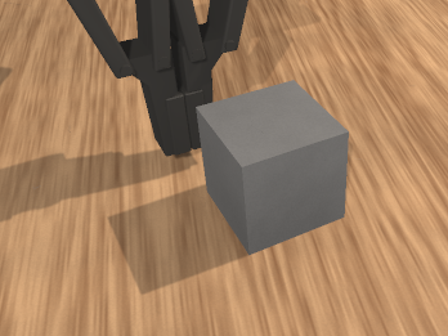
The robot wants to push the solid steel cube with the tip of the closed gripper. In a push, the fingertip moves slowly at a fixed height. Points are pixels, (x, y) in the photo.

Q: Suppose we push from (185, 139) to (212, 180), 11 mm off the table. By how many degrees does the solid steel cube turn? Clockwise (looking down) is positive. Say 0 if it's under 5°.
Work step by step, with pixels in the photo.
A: In the photo, it goes mostly down.
The center of mass is at (272, 163). Projected to the push's height, it's at (273, 185).
The push's line passes left of the center of mass.
Pushing down, left of the center of mass, turns it counterclockwise.
Answer: -13
